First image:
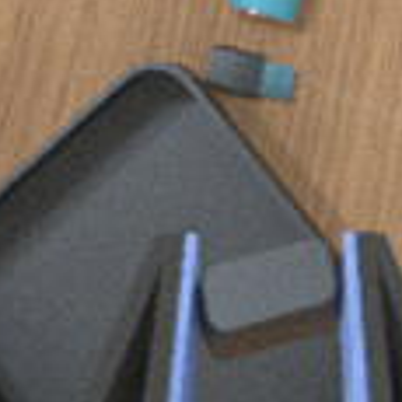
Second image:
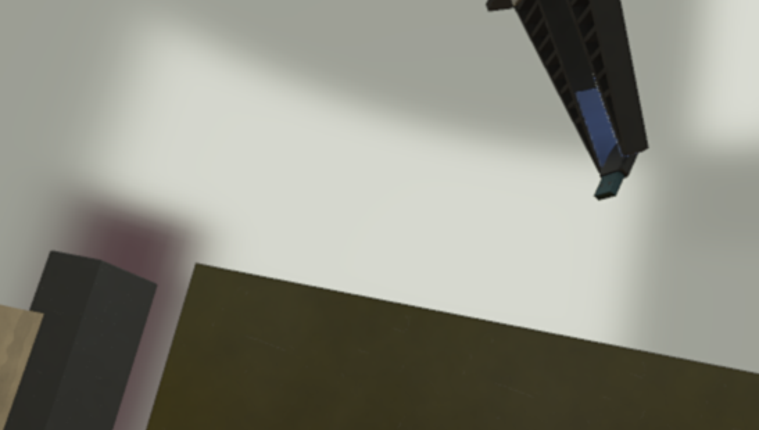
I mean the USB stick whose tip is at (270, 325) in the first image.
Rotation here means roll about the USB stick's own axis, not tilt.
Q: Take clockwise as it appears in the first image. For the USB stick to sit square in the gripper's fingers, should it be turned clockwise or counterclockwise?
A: Clockwise

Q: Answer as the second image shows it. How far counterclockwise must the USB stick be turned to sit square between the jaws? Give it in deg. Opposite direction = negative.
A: 14

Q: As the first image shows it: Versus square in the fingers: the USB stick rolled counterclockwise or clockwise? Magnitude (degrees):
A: Counterclockwise, 14°

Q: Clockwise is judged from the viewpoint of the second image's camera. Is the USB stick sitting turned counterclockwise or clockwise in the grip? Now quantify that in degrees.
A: Clockwise, 14°
